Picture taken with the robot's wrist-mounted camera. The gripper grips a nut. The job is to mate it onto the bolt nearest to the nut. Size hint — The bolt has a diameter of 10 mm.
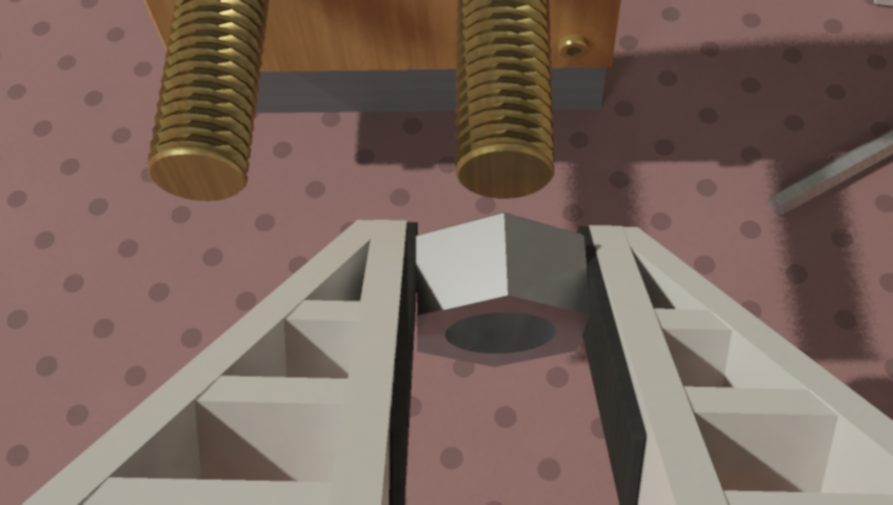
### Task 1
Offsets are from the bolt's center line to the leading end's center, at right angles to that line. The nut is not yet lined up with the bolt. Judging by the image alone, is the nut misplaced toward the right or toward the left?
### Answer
Toward the left
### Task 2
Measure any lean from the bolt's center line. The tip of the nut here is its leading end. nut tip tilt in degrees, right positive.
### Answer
-1.8
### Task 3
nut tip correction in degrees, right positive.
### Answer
1.8
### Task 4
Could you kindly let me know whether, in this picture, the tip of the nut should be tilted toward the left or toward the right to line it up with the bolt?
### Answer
The tip should be tilted toward the right.
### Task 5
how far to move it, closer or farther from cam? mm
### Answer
closer, 5.2 mm
